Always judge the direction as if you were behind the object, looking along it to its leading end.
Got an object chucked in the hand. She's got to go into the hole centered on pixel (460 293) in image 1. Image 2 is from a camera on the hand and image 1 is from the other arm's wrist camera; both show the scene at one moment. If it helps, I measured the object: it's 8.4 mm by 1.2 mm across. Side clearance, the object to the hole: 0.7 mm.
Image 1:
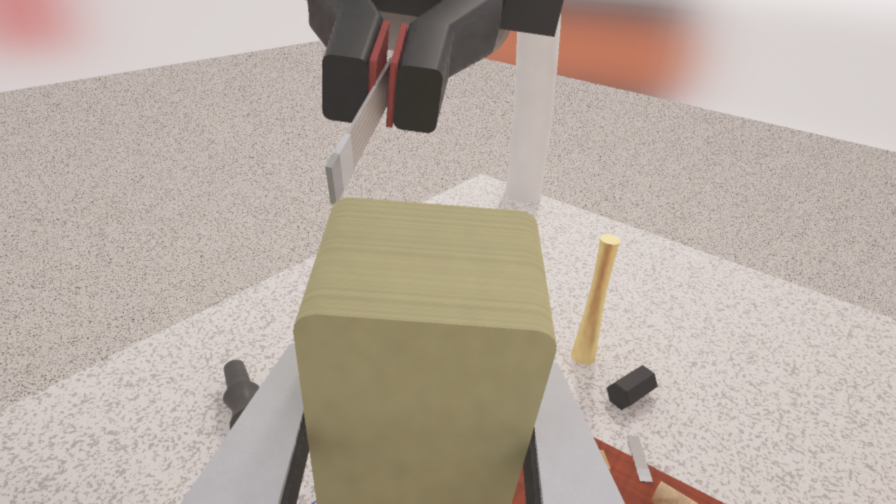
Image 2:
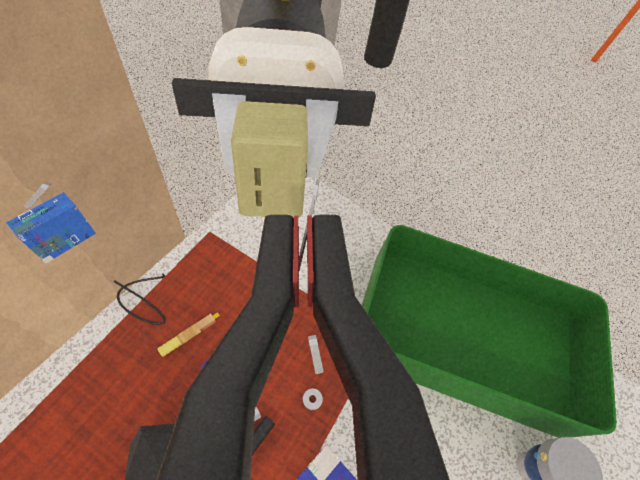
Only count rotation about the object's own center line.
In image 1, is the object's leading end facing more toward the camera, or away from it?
Toward
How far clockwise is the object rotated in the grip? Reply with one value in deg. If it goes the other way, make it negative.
5
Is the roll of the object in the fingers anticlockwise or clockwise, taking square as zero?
Clockwise
